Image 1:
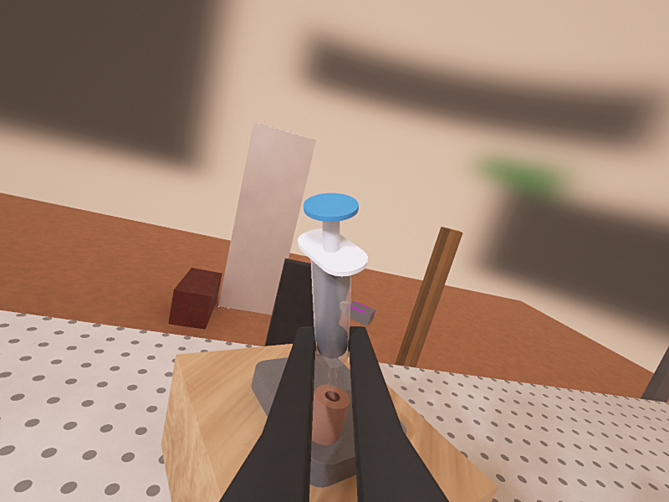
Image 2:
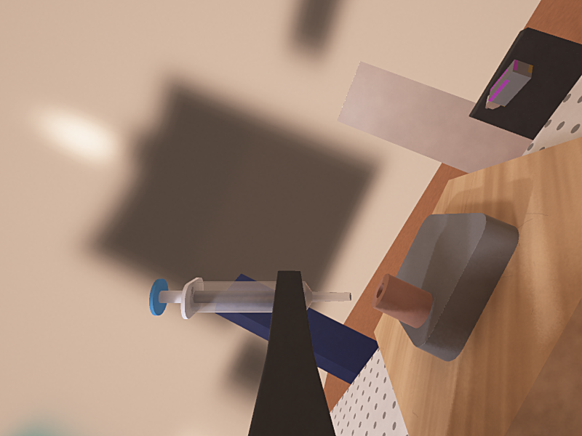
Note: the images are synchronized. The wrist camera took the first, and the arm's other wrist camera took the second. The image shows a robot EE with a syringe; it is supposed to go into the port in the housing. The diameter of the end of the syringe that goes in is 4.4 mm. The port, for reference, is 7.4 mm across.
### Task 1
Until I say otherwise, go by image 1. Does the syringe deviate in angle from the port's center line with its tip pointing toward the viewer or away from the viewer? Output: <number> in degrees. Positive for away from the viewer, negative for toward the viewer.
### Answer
+24

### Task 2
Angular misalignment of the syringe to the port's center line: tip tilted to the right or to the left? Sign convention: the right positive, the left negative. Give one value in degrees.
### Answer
+10

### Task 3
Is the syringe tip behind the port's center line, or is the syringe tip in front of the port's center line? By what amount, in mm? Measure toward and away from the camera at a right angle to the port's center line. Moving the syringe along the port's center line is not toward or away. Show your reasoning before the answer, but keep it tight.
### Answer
Image 1: tip at (332, 384), port at (332, 396)
Image 2: tip at (350, 296), port at (380, 290)
Let g be the gap along the axis, d the offset away from image 1's camera, and s the offset to the right in image 1
s ≈ -1.5 mm
In image 1 it looks 4.3 mm out along the axis: 0.82 g + 0.57 d = 4.3
In image 2 it looks 8.1 mm across the axis (down is positive): -0.8 d - 0.59 s = 8.1
Solving: g = 11.5 mm, d = -9.0 mm
So: in front, 9.0 mm
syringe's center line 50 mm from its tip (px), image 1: (331, 297)
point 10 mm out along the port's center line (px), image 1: (338, 377)
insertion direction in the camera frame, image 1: [-0.25, 0.94, 0.22]
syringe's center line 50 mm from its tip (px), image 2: (237, 296)
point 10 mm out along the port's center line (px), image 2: (359, 280)
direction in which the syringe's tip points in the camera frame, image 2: [1.00, 0.00, 0.01]
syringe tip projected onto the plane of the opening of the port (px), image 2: (374, 308)
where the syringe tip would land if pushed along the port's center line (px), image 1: (325, 407)
